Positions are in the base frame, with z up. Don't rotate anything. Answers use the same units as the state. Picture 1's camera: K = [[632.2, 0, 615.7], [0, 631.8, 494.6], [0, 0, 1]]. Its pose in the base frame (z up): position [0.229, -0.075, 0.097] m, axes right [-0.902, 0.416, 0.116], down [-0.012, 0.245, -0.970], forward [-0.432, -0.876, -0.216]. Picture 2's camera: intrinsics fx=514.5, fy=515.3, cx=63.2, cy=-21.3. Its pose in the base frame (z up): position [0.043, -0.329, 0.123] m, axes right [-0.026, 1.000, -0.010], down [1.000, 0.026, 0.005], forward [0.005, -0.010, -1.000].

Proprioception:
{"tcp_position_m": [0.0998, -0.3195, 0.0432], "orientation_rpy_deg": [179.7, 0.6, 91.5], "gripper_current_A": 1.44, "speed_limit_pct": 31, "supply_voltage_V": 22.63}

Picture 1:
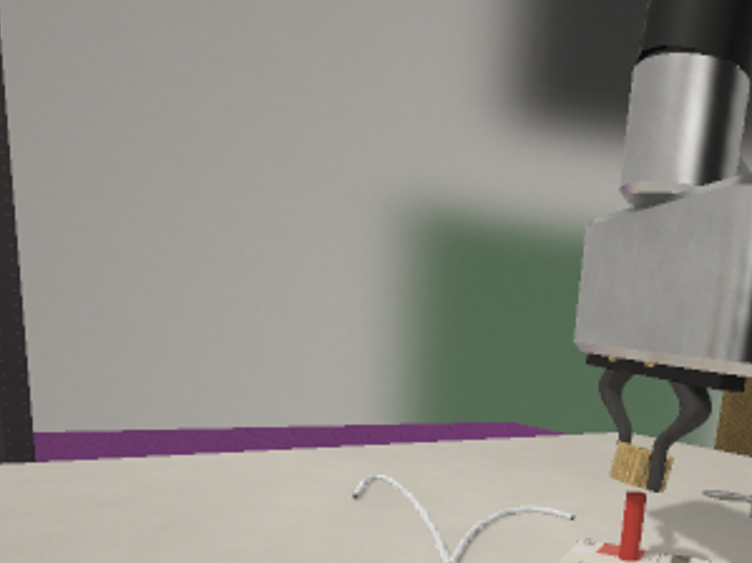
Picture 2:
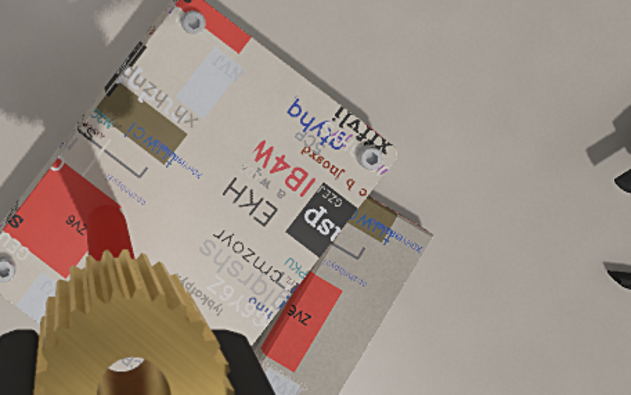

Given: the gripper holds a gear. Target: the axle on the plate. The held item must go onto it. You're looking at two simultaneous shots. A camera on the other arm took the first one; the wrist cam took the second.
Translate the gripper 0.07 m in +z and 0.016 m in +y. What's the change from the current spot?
[0.0000, 0.0160, 0.0700]
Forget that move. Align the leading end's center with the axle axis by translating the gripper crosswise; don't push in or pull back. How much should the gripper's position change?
[-0.0007, 0.0003, 0.0000]
